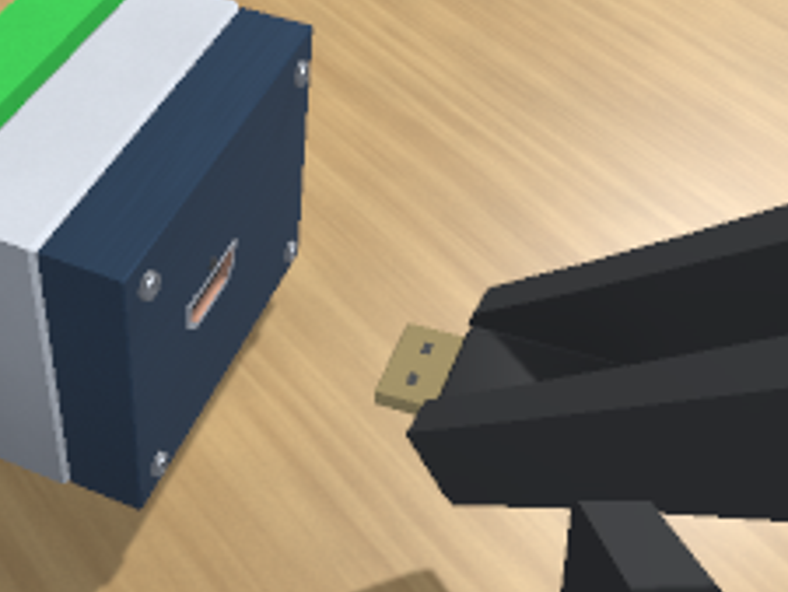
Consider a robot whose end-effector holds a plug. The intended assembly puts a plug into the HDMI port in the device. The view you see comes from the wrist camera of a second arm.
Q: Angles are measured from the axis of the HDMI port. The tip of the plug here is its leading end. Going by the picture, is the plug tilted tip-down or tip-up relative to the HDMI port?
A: tip-down
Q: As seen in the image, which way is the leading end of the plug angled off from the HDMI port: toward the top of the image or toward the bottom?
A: bottom
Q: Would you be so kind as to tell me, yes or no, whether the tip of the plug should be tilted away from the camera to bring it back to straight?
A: No
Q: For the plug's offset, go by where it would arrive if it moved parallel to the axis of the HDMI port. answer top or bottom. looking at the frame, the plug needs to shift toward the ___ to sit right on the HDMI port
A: top
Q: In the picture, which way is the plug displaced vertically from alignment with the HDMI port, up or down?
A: Down
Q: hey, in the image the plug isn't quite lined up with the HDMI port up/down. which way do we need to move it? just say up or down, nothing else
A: up
